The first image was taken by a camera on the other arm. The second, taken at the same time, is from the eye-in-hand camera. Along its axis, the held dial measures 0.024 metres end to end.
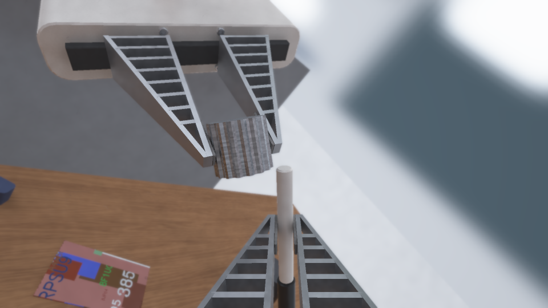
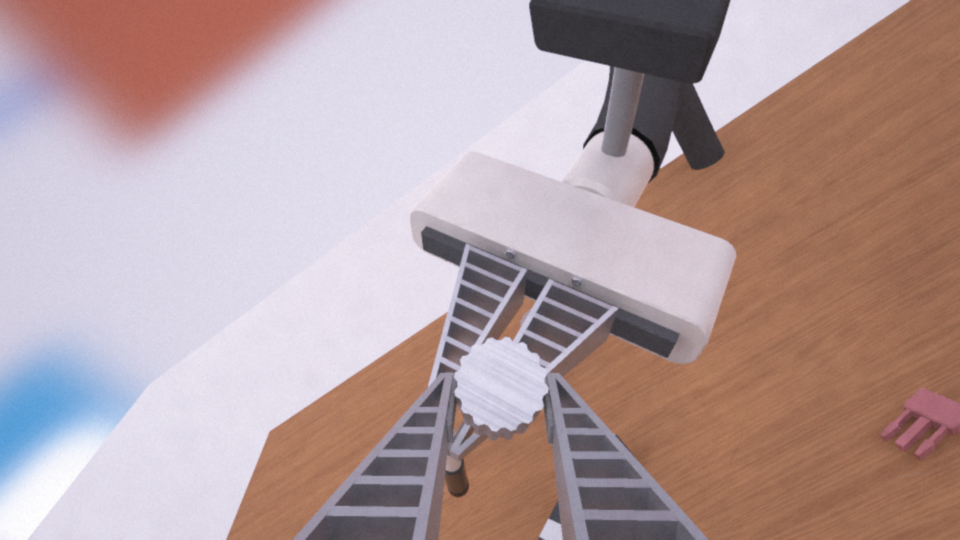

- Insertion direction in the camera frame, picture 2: [0.03, 0.60, 0.80]
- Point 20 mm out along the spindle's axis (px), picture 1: (283, 129)

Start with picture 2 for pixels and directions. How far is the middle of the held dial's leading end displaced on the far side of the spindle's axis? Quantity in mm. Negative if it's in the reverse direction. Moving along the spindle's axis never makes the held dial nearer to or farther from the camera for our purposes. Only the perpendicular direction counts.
-3.4
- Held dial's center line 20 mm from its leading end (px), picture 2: (500, 385)
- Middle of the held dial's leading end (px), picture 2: (498, 398)
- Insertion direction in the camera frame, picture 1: [0.03, 0.94, 0.34]
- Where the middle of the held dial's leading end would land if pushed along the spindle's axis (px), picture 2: (498, 401)
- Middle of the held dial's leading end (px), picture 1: (244, 170)

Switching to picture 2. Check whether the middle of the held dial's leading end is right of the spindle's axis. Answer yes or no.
Yes

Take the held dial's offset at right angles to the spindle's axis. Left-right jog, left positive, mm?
20.8 mm
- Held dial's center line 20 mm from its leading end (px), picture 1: (237, 127)

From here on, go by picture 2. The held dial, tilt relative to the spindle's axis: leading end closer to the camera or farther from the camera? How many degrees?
Farther, 12°

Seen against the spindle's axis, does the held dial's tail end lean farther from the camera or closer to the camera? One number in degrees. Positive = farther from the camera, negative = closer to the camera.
-12
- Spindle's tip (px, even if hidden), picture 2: (435, 401)
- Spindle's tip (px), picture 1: (284, 167)
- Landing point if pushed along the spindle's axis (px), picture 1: (245, 176)

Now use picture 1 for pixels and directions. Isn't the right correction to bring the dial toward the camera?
No

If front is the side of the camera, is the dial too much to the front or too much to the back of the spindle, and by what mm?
Too much to the front, 8.8 mm.

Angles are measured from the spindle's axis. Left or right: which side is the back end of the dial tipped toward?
Left

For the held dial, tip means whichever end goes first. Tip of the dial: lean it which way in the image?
Left
